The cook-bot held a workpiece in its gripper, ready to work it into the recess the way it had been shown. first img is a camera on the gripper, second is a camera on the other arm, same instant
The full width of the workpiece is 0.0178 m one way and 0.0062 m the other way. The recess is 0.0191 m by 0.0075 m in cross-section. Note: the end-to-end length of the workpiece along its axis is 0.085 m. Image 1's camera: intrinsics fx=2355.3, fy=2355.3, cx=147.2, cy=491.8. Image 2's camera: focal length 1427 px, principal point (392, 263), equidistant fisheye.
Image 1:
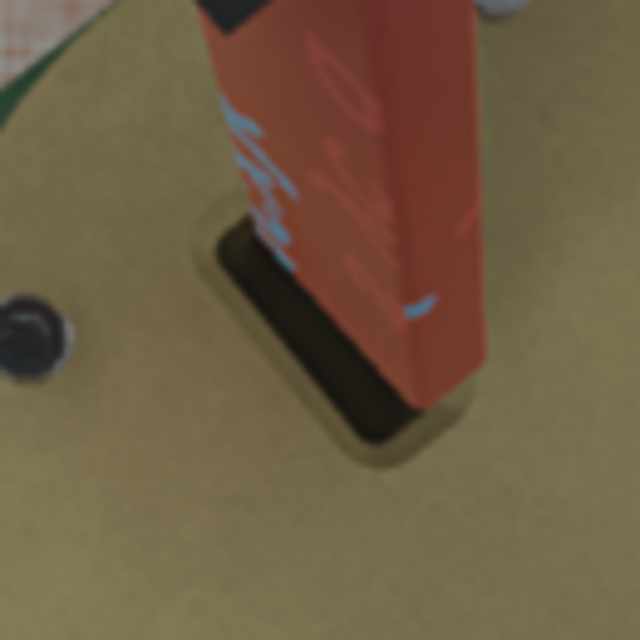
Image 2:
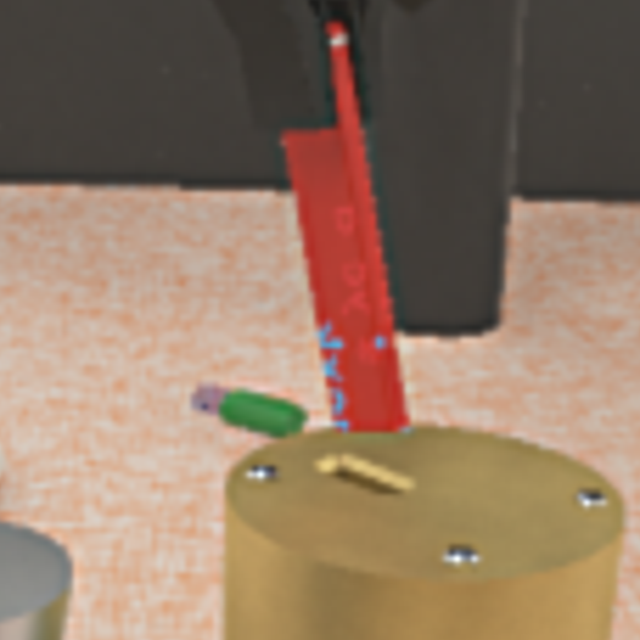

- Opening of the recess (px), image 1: (332, 314)
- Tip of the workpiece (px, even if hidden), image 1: (370, 293)
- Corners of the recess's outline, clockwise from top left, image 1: (206, 242), (289, 177), (458, 387), (376, 452)
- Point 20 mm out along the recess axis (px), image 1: (374, 262)
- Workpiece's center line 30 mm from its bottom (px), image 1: (338, 98)
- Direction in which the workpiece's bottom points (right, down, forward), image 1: [0.15, 0.27, 0.95]
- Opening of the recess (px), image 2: (363, 474)
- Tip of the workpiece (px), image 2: (372, 429)
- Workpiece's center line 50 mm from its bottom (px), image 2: (332, 195)
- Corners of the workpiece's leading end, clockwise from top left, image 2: (337, 431), (352, 426), (408, 426), (392, 432)
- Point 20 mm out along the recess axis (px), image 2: (369, 386)
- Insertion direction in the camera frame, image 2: [-0.06, 0.97, 0.23]
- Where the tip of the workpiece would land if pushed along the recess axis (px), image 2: (369, 475)
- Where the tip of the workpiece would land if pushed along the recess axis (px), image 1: (349, 318)

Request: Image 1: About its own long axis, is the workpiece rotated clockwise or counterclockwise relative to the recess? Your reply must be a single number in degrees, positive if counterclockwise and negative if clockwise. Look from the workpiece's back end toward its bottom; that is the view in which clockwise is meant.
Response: 0

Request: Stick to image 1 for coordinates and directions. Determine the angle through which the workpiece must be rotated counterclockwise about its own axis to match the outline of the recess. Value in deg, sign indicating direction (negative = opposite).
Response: 0

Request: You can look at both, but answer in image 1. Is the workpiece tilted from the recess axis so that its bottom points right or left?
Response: Right

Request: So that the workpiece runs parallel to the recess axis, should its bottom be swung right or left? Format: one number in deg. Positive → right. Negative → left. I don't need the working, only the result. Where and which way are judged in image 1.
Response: -11

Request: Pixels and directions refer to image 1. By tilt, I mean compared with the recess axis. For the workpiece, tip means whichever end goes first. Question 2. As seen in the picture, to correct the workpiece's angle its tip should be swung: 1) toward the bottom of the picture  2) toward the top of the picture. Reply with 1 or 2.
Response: 2

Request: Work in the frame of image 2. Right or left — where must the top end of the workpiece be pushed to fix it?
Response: It must be pushed to the right.
